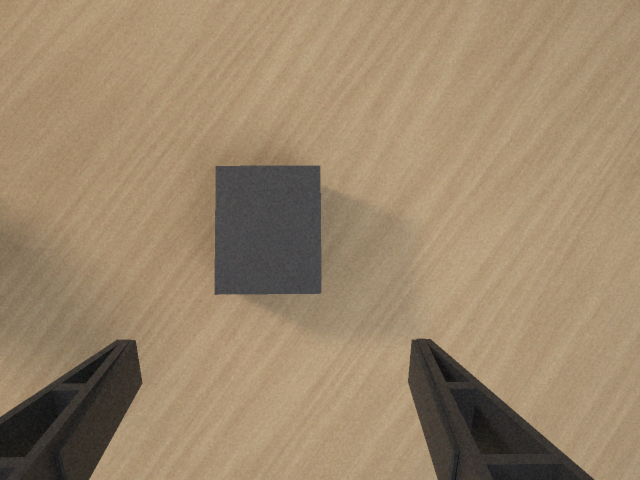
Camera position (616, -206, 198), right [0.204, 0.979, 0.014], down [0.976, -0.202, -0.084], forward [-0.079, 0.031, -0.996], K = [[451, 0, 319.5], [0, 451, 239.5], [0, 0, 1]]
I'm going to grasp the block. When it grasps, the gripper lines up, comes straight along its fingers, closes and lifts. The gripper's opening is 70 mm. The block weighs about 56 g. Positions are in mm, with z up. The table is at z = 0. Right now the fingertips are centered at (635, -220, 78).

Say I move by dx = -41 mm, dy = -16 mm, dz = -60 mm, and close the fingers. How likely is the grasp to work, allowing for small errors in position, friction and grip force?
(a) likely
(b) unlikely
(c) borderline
c

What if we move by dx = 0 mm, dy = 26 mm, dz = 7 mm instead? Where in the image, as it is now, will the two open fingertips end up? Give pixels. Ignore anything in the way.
(235, 344) and (519, 343)

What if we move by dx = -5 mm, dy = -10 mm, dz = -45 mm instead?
(158, 329) and (352, 328)
